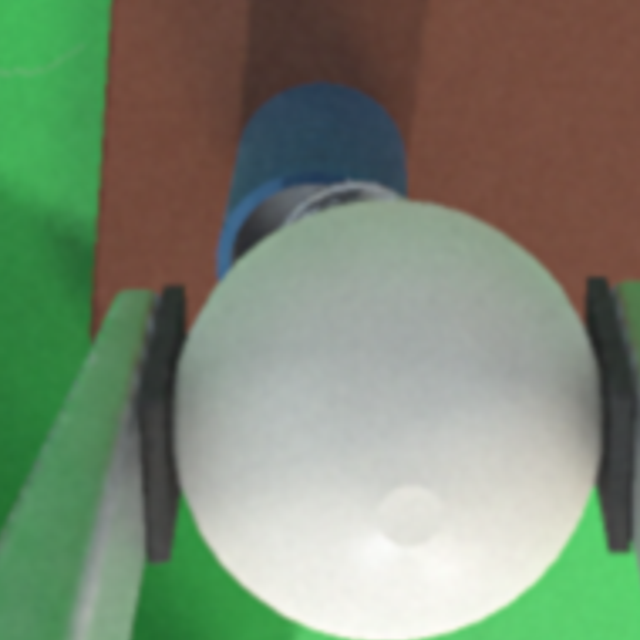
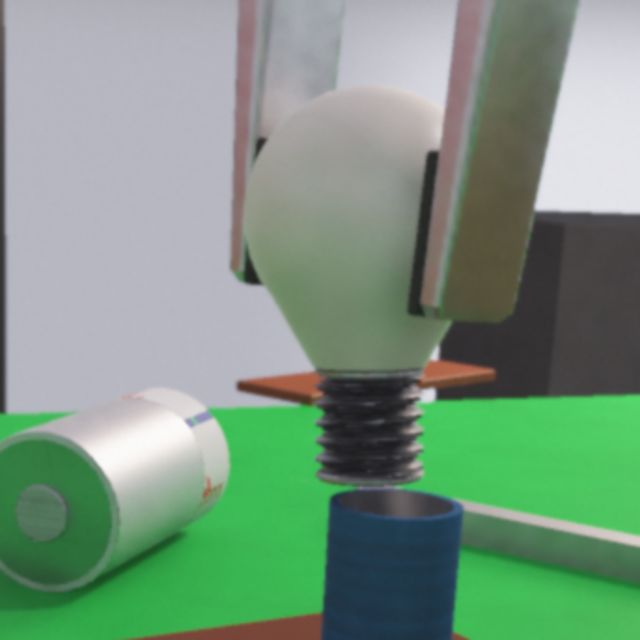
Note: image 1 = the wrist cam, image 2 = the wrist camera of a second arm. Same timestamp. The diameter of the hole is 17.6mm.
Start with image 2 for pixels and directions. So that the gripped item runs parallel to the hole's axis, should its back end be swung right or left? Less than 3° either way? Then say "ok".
Right
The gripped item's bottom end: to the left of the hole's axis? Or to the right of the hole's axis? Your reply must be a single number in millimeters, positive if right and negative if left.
-4
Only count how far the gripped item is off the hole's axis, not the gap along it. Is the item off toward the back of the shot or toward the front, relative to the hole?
Toward the back
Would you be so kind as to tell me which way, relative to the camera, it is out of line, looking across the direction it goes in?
Away from the camera
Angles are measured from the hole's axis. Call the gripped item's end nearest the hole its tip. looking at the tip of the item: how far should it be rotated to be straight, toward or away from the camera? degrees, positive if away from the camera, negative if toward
+3°
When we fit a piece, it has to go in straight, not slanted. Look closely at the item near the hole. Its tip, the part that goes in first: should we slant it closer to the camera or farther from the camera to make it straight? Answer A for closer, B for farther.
B
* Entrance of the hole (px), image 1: (313,264)
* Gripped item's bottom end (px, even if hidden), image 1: (352,255)
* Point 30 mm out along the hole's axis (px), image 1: (304,387)
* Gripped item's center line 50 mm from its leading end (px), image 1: (401,478)
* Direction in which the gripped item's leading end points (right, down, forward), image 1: [-0.11, -0.22, 0.97]
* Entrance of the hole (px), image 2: (396,503)
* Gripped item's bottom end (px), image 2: (369,478)
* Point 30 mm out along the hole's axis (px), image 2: (411,301)
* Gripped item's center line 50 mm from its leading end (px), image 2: (369,133)
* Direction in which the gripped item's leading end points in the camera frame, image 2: [0.01, 0.97, 0.25]
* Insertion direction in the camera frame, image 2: [-0.05, 0.95, 0.31]
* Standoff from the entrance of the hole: 3 mm
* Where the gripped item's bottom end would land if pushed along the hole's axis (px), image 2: (367,498)
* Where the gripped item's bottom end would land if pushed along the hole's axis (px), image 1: (353,244)
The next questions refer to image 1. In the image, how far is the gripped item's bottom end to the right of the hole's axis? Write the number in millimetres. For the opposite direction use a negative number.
4
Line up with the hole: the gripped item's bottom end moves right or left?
Left
